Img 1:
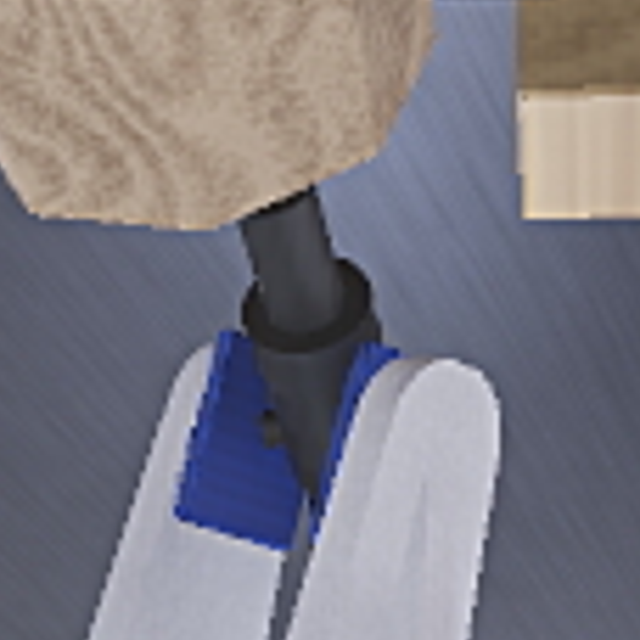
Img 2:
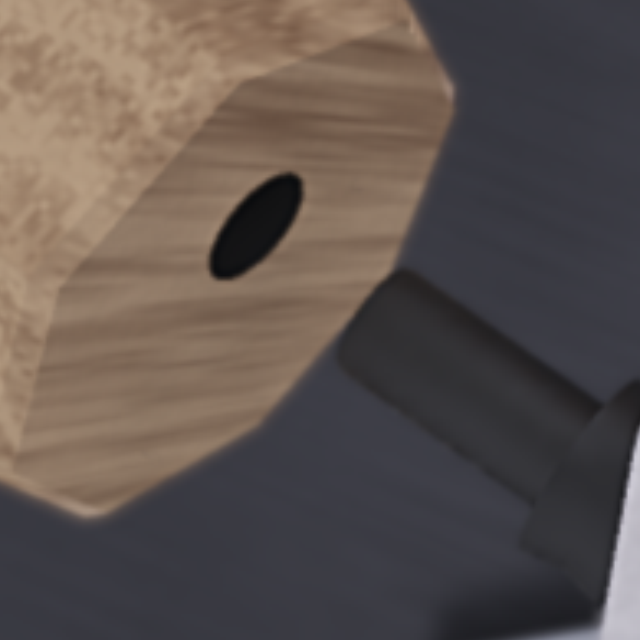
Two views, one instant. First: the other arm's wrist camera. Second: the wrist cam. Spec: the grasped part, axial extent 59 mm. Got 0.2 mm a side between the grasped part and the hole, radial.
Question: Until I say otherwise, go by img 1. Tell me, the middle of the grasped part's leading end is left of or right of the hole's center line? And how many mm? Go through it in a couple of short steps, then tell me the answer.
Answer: Tip at [270, 185], hole at [248, 100]
Gap along the axis ≈ 7.4 mm
Pushed straight in, it lands at [251, 100]
Its miss has a component of 2.6 px right
Scale that way ≈ 14.89 px/mm
Offset = 2.6 / 14.89 = 0.2 mm
Final answer: 0.2 mm right
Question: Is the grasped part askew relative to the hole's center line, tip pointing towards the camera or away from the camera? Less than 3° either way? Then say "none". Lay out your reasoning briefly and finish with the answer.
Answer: Tip at [270, 185]
20 mm back along its center line: [325, 369]
If it were straight, that would be at [316, 387]
The difference has a component of 14.6 px away from the camera
At about 8.92 px/mm, that's 14.6 / 8.92 = 1.6 mm
Its back end leans asin(1.6 / 20) = 5° that way, so its tip points towards the camera
Final answer: towards
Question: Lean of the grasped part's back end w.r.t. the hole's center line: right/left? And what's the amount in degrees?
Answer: 3° right
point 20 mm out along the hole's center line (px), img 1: [298, 317]
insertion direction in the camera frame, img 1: [-0.21, -0.70, -0.68]
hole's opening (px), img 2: [257, 227]
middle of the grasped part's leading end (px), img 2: [373, 317]
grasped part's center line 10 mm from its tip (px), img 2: [542, 437]
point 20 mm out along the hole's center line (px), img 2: [570, 483]
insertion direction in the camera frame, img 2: [-0.77, -0.62, 0.13]
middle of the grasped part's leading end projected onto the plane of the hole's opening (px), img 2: [258, 224]
